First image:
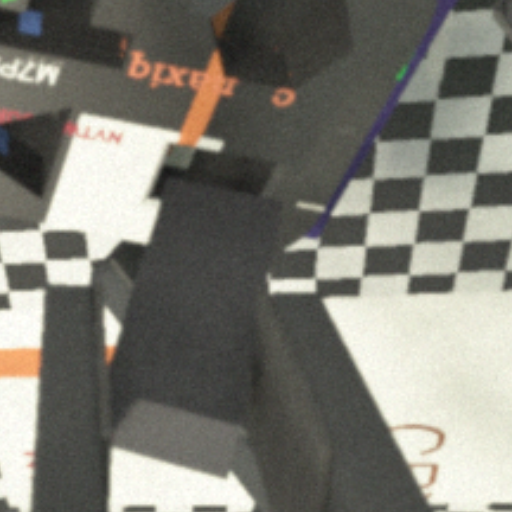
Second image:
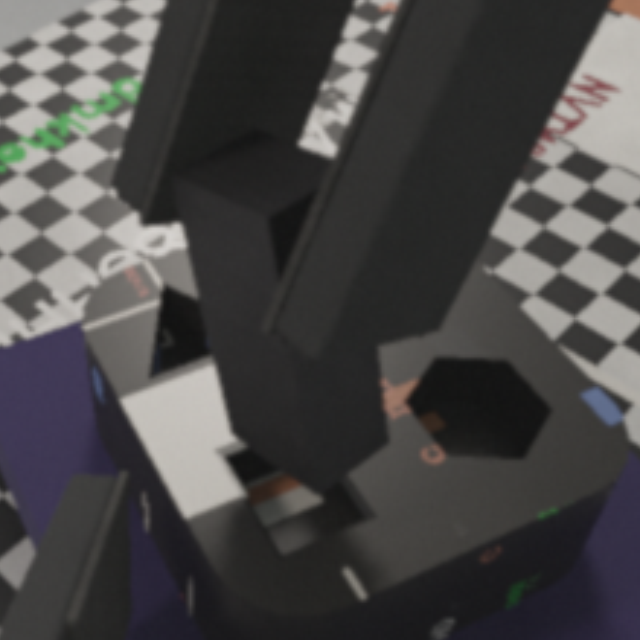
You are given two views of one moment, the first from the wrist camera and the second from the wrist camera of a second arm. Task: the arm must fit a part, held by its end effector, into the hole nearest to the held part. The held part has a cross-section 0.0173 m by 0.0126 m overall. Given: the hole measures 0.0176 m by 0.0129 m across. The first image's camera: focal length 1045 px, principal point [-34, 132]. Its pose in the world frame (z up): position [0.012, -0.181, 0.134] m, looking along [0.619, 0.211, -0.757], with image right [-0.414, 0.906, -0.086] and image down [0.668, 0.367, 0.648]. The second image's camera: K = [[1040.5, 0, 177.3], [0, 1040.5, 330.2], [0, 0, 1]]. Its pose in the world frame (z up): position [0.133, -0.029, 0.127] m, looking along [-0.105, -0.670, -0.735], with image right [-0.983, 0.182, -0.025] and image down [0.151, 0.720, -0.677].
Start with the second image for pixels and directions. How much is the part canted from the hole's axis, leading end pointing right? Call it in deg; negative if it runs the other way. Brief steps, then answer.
Leading end at [308, 438]
30 mm back along its center line: [273, 246]
If it were straight, that would be at [326, 274]
The difference has a component of 56.2 px left
At about 8.95 px/mm, that's 56.2 / 8.95 = 6.3 mm
Its back end leans asin(6.3 / 30) = 12° that way, so its leading end points right
Final answer: 12
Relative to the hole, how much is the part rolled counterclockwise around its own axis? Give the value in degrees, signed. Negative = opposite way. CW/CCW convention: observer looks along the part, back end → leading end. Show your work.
Across its leading end, its midline runs from [271, 464] to [342, 414]
Matched to the hole, that would run from [265, 458] to [349, 419]
So it's rolled about 13° counterclockwise
Final answer: 13
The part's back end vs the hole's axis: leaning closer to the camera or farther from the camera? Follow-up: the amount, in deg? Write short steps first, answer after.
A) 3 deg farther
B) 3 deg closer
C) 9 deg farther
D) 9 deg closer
Leading end at [308, 438]
30 mm back along its center line: [273, 246]
If it were straight, that would be at [326, 274]
The difference has a component of 29.8 px farther from the camera
At about 6.13 px/mm, that's 29.8 / 6.13 = 4.9 mm
Its back end leans asin(4.9 / 30) = 9° that way, so its leading end points closer to the camera
Final answer: C
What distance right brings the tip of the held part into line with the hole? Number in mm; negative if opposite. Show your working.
Leading end at [308, 438], hole at [293, 482]
Gap along the axis ≈ 9.1 mm
Pushed straight in, it lands at [303, 478]
Its miss has a component of 10.1 px right
Scale that way ≈ 7.34 px/mm
Offset = 10.1 / 7.34 = 1.4 mm
Final answer: -1.4
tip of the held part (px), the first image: [220, 218]
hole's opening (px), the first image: [211, 185]
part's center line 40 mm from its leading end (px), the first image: [165, 435]
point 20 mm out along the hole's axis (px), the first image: [223, 278]
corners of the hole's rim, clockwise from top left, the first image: [170, 146], [278, 167], [249, 222], [147, 202]
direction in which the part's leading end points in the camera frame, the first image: [0.34, -0.64, 0.69]
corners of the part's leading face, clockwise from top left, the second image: [230, 434], [299, 387], [390, 443], [317, 496]
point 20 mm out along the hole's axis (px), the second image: [302, 389]
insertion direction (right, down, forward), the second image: [0.03, 0.68, 0.74]
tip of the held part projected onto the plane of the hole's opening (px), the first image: [215, 178]
